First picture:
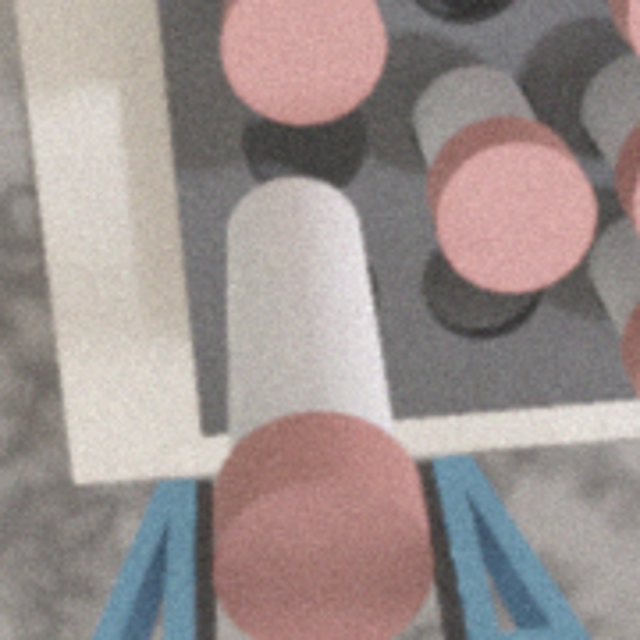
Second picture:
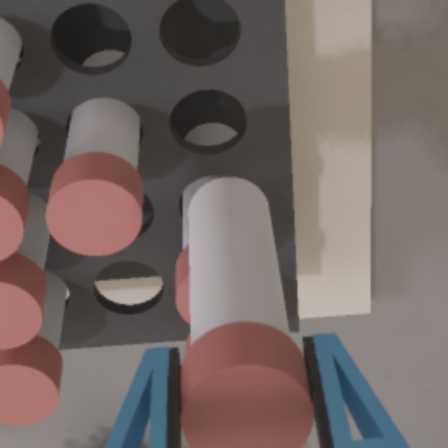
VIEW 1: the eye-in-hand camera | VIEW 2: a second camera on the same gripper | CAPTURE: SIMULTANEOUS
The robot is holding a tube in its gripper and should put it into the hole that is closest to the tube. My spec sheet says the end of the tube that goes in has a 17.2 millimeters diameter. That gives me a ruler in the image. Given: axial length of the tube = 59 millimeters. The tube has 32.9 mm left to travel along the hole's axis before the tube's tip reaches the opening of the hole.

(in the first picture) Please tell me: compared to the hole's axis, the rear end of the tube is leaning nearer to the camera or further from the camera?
further

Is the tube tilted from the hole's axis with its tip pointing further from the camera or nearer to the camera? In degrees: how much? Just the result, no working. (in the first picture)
7 degrees nearer

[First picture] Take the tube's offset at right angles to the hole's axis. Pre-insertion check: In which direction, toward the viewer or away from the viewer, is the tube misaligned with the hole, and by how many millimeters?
Toward the viewer, 0.7 mm
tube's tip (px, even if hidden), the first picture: [293, 232]
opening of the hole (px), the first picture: [305, 141]
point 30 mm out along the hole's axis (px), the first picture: [317, 225]
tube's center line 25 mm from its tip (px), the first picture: [303, 349]
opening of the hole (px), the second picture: [208, 122]
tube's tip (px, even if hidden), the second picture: [228, 209]
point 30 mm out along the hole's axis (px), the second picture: [212, 200]
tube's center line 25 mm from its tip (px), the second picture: [235, 281]
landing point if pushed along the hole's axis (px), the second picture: [221, 123]
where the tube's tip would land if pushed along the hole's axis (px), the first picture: [282, 139]

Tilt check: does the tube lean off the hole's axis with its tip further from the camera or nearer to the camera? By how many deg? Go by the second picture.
7 degrees further

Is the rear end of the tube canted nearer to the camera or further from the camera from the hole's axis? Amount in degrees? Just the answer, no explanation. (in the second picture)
7 degrees nearer
